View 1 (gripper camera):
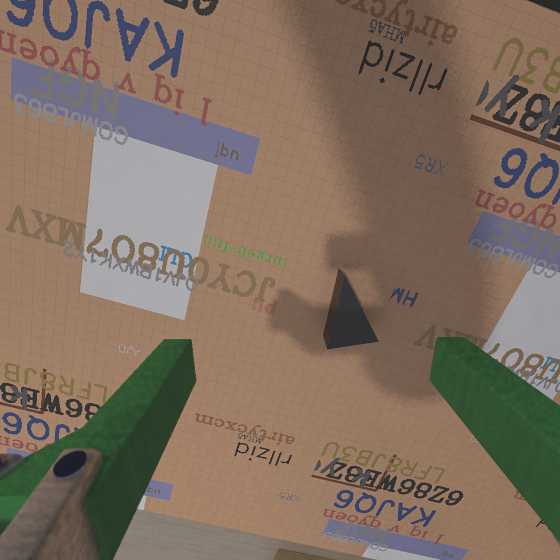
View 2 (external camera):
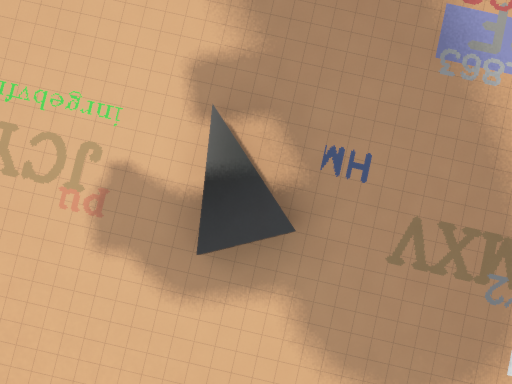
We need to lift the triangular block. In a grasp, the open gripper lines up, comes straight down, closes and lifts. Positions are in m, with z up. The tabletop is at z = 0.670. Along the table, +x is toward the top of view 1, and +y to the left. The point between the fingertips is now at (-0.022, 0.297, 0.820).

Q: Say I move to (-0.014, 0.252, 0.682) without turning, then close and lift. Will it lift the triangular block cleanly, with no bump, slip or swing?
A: No

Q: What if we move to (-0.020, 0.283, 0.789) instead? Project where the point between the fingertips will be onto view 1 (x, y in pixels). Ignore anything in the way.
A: (335, 318)

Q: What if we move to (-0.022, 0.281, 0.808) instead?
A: (350, 342)

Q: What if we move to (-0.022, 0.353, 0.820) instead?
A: (148, 359)

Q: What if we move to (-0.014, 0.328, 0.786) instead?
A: (235, 301)

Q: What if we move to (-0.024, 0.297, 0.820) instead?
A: (312, 366)

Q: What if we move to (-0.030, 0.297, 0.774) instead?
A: (302, 322)

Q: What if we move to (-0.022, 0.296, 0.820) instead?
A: (313, 360)
